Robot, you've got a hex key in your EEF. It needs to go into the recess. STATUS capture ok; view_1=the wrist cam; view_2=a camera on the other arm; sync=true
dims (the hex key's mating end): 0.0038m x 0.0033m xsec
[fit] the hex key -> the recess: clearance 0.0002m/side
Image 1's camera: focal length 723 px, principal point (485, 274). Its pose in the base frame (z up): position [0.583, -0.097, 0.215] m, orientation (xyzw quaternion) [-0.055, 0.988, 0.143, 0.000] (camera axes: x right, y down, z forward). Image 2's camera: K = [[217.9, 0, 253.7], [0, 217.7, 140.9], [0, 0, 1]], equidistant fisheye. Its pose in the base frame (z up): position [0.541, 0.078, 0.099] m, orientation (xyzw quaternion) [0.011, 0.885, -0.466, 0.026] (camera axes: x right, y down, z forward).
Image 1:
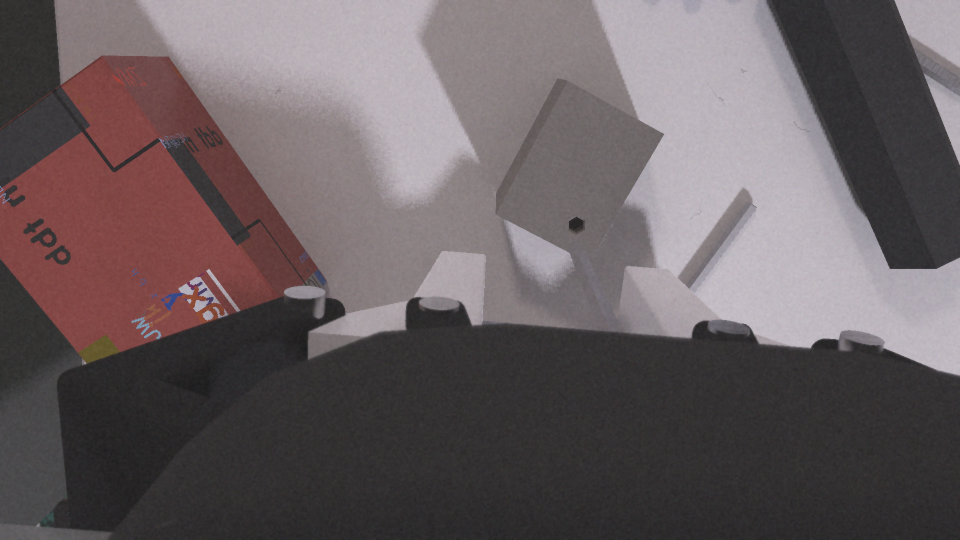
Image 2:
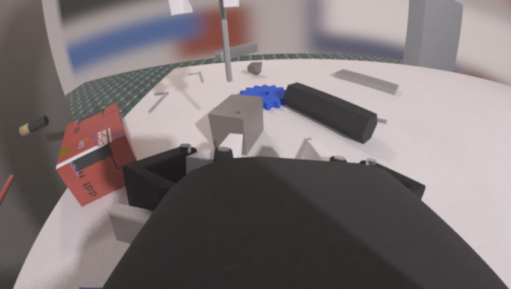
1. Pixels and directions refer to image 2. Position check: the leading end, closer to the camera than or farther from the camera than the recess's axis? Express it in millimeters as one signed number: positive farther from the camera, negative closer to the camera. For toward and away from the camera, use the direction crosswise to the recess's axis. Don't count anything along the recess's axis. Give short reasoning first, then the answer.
Image 2: leading end at (229, 81), recess at (237, 112)
Image 1: leading end at (575, 247), recess at (576, 224)
Let g be the gap along the axis, d the offset away from image 2's camera, and s the offset to the right in image 2
s ≈ -2.6 mm
In image 2 it looks 20.9 mm out along the axis: 0.9 g + 0.44 d = 20.9
In image 1 it looks 4.6 mm out along the axis: 0.24 g - 0.87 d + 0.42 s = 4.6
Solving: g = 23.3 mm, d = -0.1 mm
Answer: -0.1

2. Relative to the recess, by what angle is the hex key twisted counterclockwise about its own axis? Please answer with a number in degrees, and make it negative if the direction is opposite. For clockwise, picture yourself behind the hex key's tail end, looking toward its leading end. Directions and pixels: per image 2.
23

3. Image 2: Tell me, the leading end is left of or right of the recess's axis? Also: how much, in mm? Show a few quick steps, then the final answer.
Leading end at (229, 81), recess at (237, 112)
Gap along the axis ≈ 23.4 mm
Pushed straight in, it lands at (233, 112)
Its miss has a component of 3.7 px left
Scale that way ≈ 1.43 px/mm
Offset = 3.7 / 1.43 = 2.6 mm
Answer: 2.6 mm left
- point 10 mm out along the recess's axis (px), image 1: (580, 233)
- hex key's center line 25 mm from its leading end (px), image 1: (588, 279)
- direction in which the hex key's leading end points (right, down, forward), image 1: [0.02, -0.28, 0.96]
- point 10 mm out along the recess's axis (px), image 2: (235, 99)
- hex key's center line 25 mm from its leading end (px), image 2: (225, 43)
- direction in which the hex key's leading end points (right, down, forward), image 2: [0.06, 0.82, 0.56]
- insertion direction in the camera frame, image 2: [0.06, 0.82, 0.56]
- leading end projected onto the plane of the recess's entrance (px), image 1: (566, 225)

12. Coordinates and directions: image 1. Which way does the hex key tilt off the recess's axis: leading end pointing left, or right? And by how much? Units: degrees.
0°
